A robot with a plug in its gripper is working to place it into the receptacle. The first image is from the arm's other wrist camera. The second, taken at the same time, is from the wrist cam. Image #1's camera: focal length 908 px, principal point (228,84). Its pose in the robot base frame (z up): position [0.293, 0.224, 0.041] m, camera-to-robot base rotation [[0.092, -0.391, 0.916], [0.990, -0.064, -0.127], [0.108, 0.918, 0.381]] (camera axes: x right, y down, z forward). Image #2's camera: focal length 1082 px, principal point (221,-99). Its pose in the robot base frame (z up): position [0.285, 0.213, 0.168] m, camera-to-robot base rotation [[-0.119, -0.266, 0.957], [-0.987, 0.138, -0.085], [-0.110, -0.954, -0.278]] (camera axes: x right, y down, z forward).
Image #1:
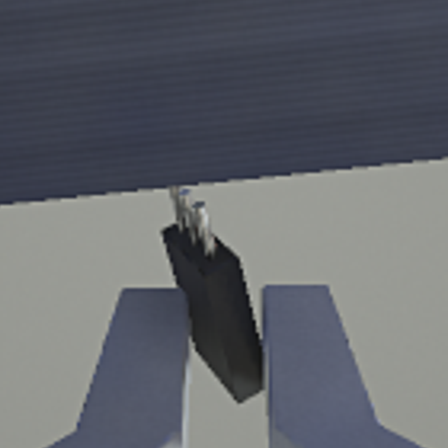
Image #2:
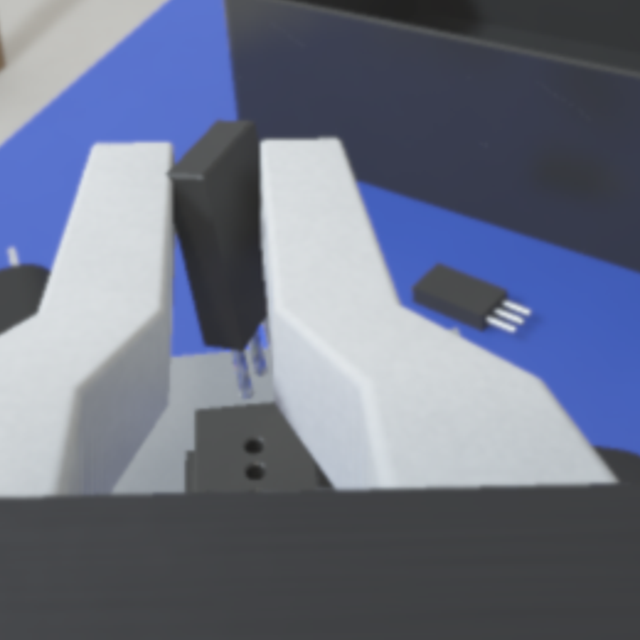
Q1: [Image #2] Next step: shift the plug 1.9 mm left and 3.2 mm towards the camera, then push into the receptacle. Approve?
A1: Not yet. Swing the plug's rear end 5° right and 3° towards the camera, pivoting on its tip. Turn it 27° counterclockwise, as seen from its rear end. Then make that move, and push it straight in.
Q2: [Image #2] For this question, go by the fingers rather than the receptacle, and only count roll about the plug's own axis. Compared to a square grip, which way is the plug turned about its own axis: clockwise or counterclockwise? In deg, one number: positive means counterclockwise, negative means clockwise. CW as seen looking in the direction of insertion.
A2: -27
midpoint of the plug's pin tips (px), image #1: (184,191)
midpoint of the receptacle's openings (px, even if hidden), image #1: (188,125)
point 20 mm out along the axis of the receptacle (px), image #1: (211,288)
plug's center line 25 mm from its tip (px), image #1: (230,363)
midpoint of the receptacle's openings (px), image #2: (255,471)
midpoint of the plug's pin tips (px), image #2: (261,371)
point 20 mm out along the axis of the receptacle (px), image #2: (235,306)
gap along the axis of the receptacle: 9.4 mm
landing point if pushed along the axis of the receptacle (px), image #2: (270,445)
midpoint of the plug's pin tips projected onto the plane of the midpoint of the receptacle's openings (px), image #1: (173,114)
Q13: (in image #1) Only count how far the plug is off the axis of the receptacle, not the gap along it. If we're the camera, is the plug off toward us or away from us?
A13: away from us
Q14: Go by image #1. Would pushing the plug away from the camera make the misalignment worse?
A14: Yes
